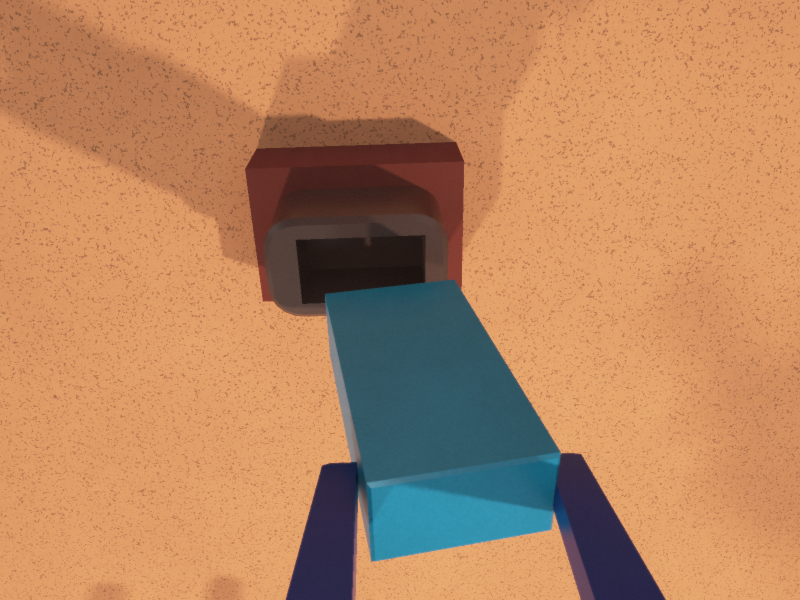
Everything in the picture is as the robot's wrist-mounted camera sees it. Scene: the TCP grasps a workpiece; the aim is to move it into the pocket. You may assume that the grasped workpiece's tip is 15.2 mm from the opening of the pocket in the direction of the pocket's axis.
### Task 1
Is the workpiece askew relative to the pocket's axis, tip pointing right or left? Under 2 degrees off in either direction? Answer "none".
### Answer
Left

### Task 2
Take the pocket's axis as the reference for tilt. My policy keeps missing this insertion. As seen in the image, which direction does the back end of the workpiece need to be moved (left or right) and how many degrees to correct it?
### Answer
Left, 9 degrees

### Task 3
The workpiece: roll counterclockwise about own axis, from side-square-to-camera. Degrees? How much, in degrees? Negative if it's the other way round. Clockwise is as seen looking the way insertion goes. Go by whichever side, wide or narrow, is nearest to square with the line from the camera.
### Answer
-17

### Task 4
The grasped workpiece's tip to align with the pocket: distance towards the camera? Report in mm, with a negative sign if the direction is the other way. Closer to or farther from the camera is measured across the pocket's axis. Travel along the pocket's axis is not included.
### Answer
8

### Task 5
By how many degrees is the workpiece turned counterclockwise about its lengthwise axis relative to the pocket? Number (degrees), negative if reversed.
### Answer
0
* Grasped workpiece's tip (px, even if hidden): [391, 316]
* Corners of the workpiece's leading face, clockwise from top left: [327, 294], [451, 280], [450, 336], [332, 351]
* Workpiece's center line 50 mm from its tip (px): [432, 424]
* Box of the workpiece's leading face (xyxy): [327, 280, 451, 351]
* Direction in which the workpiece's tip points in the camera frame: [-0.20, -0.46, 0.87]
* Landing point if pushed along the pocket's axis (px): [390, 292]
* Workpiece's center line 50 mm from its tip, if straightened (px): [396, 427]
